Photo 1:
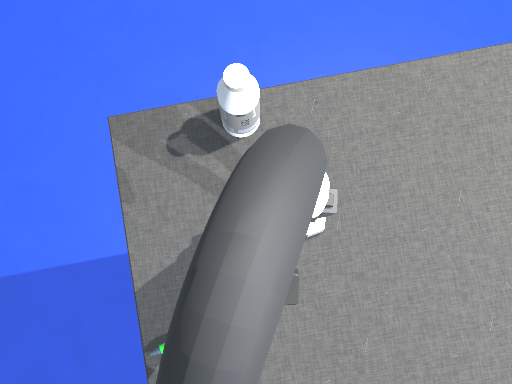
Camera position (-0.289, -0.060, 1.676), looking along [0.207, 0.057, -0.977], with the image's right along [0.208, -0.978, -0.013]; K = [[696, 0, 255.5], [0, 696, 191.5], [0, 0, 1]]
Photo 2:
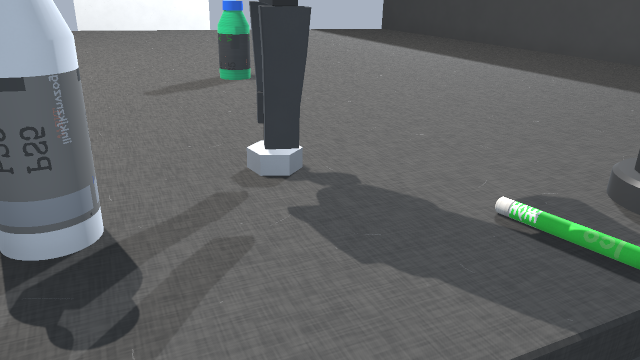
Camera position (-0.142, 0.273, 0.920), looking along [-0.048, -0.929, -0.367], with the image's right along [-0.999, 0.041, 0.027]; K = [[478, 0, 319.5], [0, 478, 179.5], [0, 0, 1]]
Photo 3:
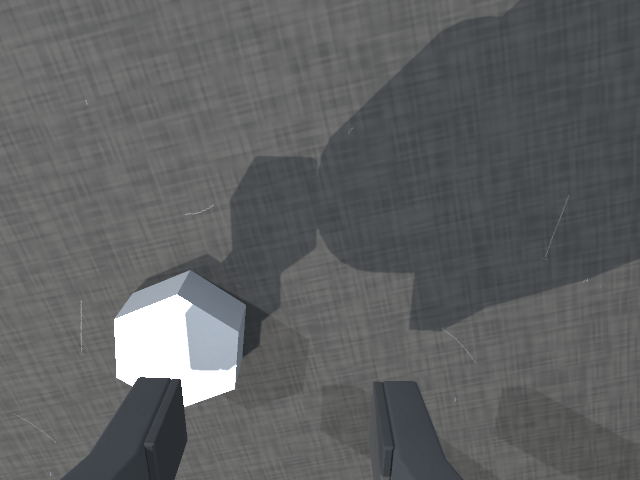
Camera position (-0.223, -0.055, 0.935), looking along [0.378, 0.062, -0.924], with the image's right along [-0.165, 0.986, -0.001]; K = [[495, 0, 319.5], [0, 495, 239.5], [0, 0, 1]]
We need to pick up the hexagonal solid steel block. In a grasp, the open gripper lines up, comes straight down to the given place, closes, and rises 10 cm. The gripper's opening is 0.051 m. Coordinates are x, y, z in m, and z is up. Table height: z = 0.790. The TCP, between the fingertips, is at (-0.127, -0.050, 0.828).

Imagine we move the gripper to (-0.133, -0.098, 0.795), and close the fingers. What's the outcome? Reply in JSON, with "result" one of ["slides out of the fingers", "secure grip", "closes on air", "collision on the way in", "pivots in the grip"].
{"result": "collision on the way in"}
